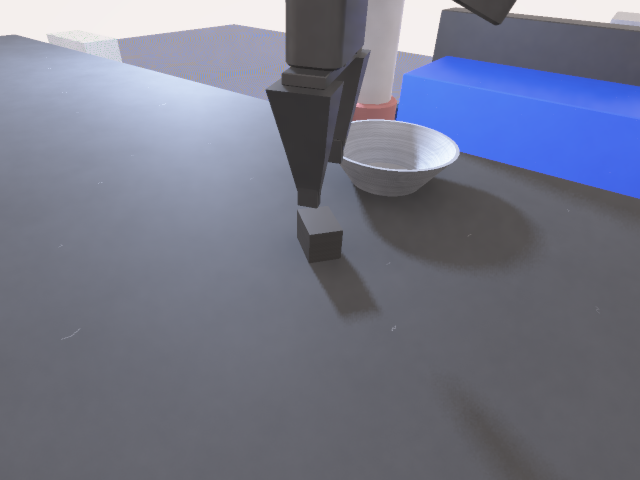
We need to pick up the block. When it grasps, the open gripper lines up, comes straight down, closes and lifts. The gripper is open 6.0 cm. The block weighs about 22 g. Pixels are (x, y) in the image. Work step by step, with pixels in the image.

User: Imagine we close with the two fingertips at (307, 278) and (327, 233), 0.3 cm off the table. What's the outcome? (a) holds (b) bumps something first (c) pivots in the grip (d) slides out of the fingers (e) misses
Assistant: Way in: a finger hits the block at (322, 207).
Answer: b
